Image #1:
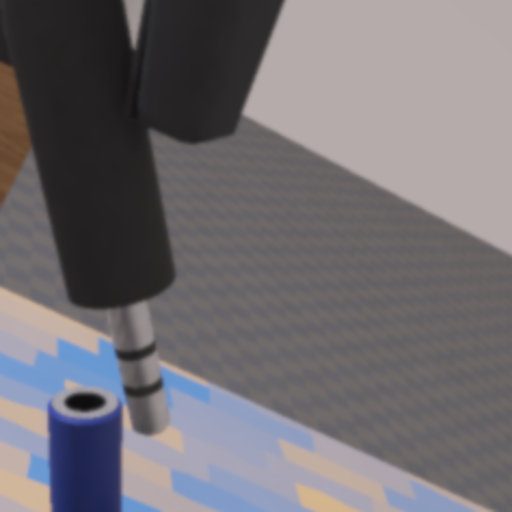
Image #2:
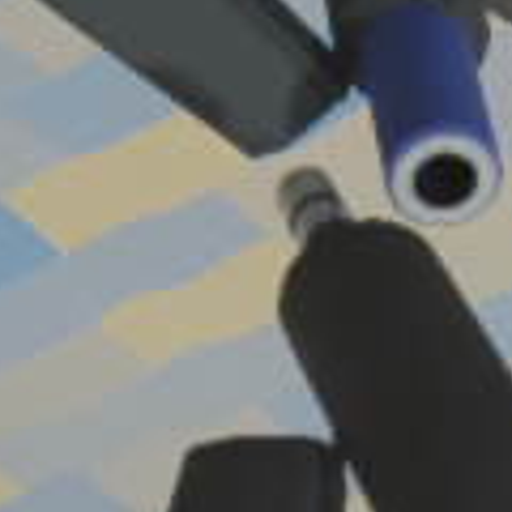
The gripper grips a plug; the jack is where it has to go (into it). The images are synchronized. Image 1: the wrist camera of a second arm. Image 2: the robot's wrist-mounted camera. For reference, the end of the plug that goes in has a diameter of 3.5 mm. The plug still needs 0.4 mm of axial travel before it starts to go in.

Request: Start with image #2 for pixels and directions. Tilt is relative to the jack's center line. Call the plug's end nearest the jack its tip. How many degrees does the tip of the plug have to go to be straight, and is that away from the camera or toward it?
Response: 6.1°, toward the camera
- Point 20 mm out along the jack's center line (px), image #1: (82, 192)
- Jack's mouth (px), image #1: (84, 402)
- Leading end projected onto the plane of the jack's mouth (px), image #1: (152, 432)
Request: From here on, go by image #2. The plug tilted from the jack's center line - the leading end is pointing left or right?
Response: Left
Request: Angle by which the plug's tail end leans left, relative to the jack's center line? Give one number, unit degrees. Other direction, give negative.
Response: -9.6
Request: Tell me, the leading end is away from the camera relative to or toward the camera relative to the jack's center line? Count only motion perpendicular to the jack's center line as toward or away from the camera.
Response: Toward
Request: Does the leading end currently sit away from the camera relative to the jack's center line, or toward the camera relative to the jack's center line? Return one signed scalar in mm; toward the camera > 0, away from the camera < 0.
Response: 1.4
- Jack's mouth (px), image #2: (444, 180)
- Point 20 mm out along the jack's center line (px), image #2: (492, 384)
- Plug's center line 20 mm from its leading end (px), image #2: (391, 348)
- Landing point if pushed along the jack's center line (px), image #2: (302, 186)
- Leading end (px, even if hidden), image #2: (302, 190)
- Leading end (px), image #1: (152, 428)
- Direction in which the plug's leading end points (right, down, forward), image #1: [0.21, 0.83, 0.52]
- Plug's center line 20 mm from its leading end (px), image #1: (107, 216)
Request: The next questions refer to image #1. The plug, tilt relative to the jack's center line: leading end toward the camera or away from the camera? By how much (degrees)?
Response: 0.1° toward
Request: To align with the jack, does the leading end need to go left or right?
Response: Left
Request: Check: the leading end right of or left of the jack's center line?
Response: Right
